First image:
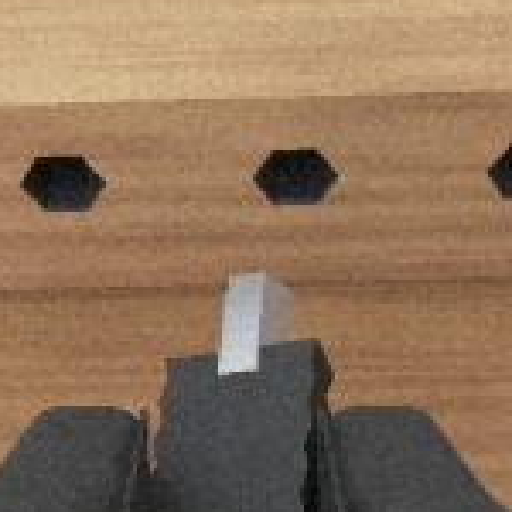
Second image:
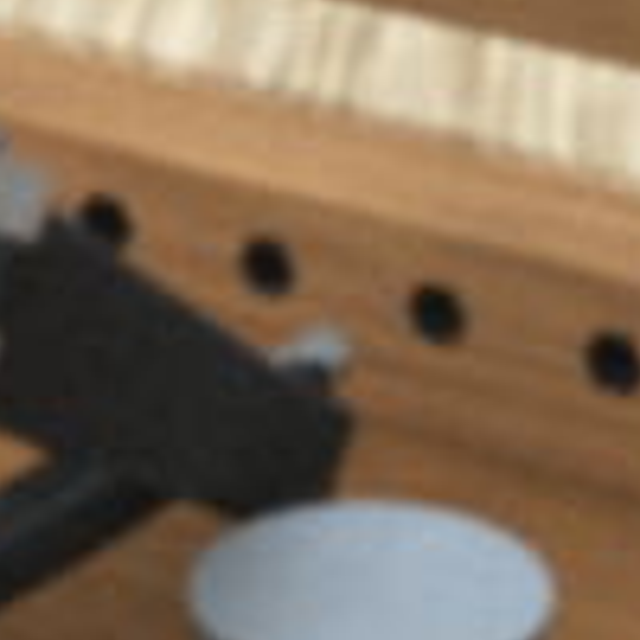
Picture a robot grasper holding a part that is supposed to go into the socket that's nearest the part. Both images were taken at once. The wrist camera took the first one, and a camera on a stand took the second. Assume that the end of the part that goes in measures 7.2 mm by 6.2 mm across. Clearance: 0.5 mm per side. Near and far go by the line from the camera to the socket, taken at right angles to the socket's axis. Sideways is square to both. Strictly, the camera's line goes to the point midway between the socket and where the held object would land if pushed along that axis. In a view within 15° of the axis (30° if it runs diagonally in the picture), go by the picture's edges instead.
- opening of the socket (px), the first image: x=295, y=177
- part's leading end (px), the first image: x=257, y=293
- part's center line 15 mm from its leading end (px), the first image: x=244, y=414
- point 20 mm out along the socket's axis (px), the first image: x=300, y=318
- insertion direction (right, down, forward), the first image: [0.00, -0.75, 0.66]
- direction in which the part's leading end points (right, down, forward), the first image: [0.09, -0.76, 0.64]
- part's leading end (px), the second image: x=332, y=353
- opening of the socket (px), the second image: x=436, y=314
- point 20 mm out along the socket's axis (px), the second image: x=348, y=375
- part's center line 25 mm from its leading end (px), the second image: x=198, y=431
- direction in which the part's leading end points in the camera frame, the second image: [0.61, -0.24, 0.75]
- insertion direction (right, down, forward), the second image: [0.54, -0.24, 0.81]
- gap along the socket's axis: 17 mm
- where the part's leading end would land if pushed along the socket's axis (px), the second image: x=407, y=302
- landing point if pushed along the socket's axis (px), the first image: x=255, y=174
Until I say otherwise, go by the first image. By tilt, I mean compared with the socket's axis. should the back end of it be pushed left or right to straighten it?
right
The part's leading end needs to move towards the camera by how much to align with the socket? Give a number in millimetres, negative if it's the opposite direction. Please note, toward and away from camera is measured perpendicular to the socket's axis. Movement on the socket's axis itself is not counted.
-1
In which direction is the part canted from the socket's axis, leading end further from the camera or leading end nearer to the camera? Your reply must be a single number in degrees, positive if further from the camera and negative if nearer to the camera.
-1
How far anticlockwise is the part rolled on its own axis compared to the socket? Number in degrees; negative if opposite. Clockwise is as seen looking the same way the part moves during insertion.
+16
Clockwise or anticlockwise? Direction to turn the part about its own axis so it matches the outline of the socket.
clockwise
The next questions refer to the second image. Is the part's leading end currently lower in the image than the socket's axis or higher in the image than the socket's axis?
higher
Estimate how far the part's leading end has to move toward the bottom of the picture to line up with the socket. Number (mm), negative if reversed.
+3
